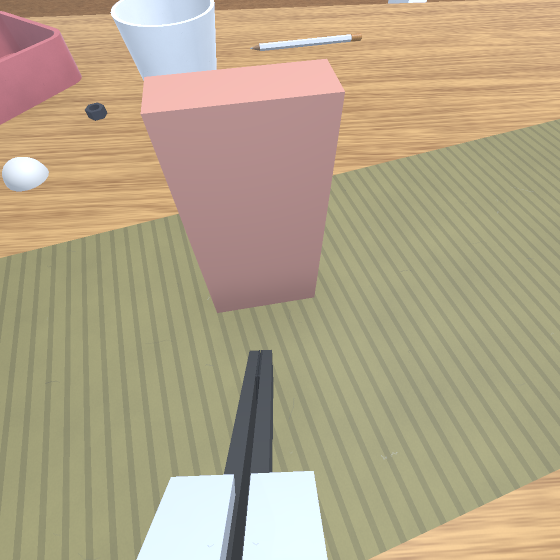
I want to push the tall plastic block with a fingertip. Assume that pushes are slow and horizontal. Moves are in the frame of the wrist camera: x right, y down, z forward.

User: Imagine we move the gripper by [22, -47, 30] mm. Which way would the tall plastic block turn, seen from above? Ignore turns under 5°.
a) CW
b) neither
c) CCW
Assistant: c

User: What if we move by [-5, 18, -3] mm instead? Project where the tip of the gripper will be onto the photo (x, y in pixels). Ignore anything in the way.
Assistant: [252, 402]

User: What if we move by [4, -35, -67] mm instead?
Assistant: [263, 312]

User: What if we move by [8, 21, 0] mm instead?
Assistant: [277, 406]
